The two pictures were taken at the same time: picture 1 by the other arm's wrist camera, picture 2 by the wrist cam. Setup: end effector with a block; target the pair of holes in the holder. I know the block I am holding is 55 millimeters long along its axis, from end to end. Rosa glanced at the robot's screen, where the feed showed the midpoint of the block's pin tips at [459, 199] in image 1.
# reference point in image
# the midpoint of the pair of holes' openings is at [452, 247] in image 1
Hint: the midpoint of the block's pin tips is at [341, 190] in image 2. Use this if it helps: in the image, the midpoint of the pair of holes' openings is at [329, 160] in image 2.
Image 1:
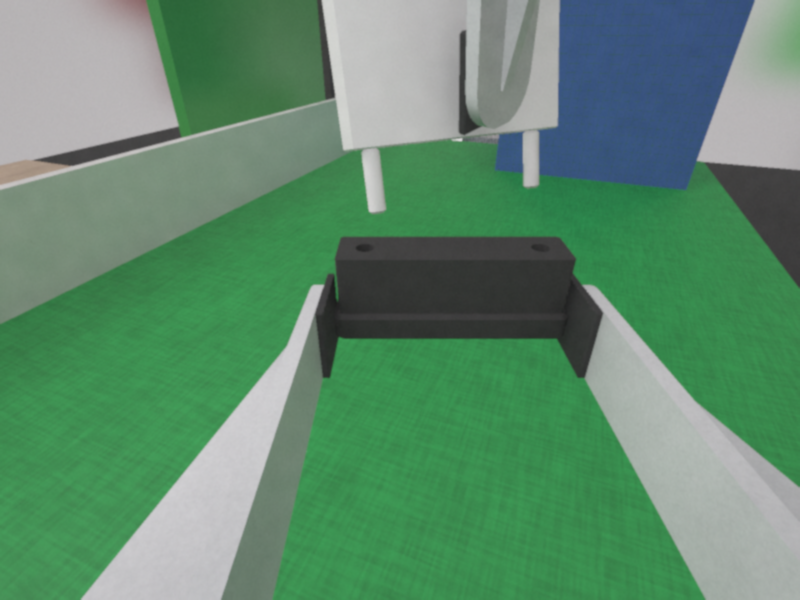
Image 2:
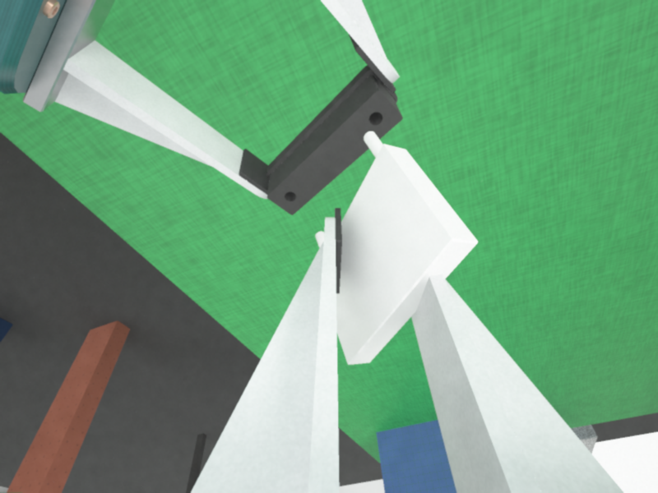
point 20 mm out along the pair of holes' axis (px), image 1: [458, 170]
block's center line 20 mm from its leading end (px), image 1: [454, 117]
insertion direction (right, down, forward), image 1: [0.00, 0.85, 0.53]
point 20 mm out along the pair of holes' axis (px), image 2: [333, 190]
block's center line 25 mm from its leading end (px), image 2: [364, 236]
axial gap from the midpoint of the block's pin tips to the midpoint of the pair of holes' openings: 10.4 mm
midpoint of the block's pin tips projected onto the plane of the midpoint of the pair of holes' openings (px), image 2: [339, 175]
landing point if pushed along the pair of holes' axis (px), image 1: [456, 236]
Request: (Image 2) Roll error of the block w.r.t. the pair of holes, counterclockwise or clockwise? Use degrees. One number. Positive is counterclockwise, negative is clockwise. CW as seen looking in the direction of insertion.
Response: 23.0
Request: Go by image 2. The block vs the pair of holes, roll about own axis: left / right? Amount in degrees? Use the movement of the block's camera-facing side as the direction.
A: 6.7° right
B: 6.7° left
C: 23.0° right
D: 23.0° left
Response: D
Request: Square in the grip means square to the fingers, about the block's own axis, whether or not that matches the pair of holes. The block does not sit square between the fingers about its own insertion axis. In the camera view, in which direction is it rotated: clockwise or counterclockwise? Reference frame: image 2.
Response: Clockwise
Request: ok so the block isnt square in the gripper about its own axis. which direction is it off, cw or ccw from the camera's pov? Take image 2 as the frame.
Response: cw
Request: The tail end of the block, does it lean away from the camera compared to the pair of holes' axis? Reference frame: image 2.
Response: yes
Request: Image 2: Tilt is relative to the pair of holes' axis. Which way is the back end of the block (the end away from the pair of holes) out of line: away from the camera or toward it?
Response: Away from the camera
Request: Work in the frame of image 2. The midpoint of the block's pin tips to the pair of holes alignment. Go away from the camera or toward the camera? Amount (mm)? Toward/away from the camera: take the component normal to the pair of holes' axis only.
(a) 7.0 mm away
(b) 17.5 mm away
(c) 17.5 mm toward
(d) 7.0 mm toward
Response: d
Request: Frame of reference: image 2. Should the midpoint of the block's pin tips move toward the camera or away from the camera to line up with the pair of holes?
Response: toward
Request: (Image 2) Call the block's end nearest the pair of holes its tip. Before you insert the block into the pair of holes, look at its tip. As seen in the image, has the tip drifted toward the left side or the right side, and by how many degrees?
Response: The left side, 12.6 degrees
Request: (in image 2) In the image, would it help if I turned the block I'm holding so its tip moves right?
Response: Yes
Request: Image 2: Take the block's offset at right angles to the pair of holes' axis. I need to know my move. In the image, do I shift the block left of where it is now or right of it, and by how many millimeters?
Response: Left of it, 3.1 mm
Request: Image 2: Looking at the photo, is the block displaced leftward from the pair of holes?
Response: No
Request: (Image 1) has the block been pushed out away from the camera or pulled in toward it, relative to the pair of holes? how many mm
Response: pushed out away from the camera, 7.6 mm
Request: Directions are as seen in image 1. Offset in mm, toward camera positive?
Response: -7.6 mm
